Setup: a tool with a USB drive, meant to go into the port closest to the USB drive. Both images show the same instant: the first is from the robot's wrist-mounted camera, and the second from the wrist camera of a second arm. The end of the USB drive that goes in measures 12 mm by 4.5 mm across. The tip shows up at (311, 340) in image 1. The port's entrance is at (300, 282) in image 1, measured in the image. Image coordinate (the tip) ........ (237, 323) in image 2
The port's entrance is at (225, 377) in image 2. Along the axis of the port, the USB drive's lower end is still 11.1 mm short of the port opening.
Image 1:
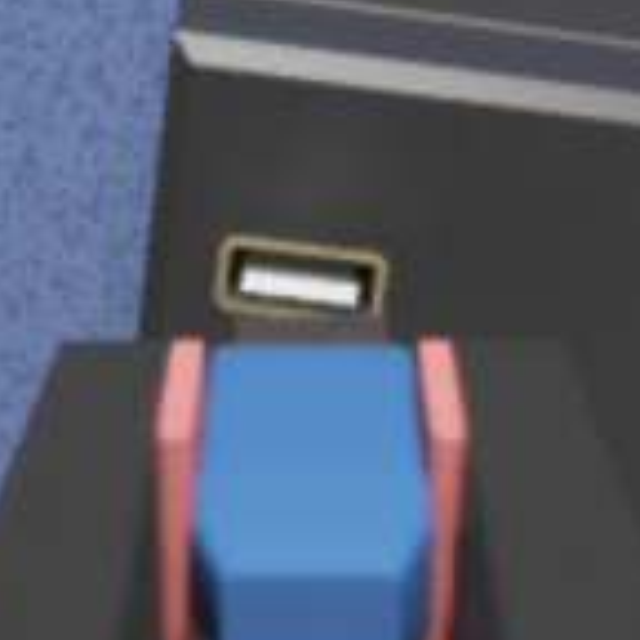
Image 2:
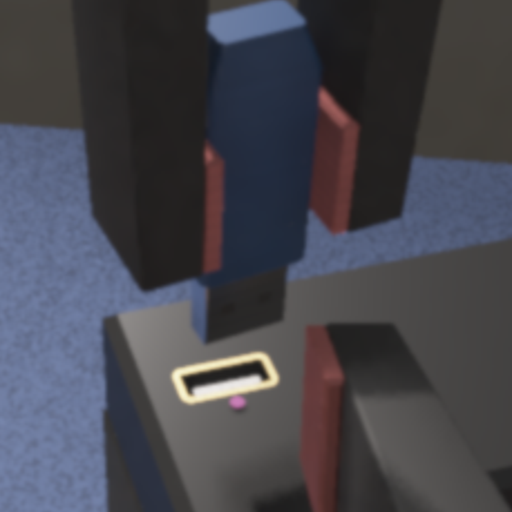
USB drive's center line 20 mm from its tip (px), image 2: (243, 208)
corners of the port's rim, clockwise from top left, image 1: (230, 243), (378, 263), (370, 319), (223, 300)
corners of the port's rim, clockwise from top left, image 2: (177, 374), (261, 357), (273, 381), (188, 398)

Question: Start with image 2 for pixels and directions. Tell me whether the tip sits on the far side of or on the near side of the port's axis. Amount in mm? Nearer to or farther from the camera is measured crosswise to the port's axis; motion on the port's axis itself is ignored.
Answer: near side, 0.7 mm

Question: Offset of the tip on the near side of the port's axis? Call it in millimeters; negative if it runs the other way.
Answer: 0.7
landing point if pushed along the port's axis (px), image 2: (234, 381)
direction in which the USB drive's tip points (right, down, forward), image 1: [0.00, -0.34, 0.94]
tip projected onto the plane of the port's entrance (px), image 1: (311, 295)

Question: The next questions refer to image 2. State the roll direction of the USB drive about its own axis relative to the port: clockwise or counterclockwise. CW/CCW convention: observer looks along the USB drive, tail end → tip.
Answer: counterclockwise

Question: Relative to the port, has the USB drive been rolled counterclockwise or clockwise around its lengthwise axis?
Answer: counterclockwise
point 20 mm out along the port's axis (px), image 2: (229, 269)
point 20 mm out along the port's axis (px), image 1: (300, 365)
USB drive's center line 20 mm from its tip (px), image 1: (311, 441)

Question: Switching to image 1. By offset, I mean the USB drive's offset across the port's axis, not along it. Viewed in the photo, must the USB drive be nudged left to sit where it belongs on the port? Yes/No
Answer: Yes

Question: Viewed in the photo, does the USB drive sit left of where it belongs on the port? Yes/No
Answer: No
